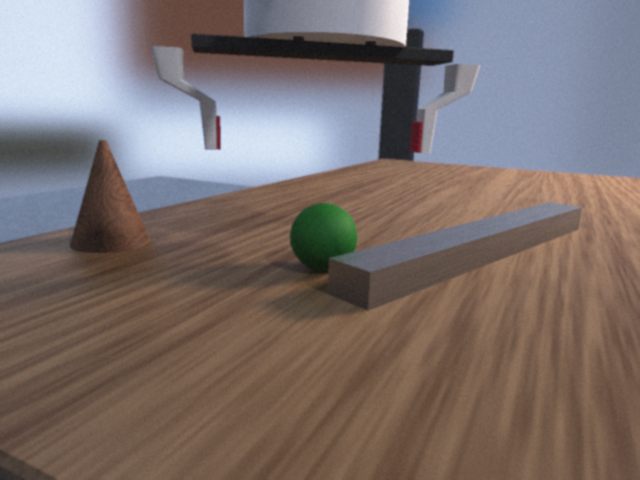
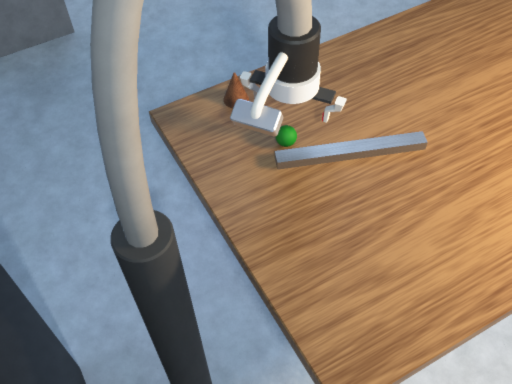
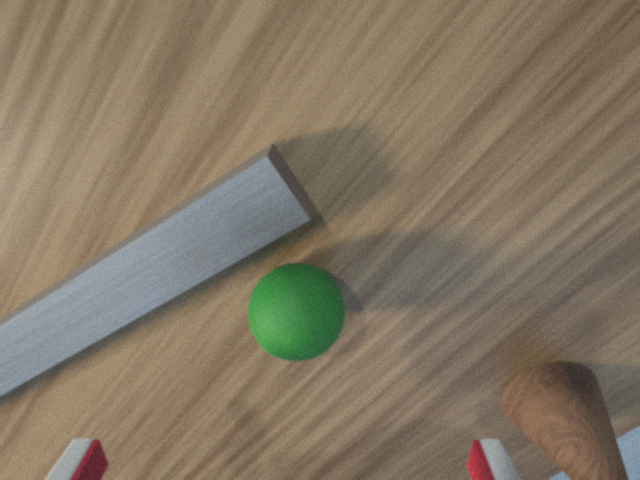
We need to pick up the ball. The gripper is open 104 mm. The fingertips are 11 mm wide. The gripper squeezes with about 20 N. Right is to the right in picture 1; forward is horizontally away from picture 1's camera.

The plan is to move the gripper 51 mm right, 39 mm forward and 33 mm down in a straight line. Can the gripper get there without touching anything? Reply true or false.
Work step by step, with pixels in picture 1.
Path of the gripper's tip: (321, 150) to (401, 201)
Height above the table: 60 mm to 27 mm
Nothing is in the way.
Answer: true
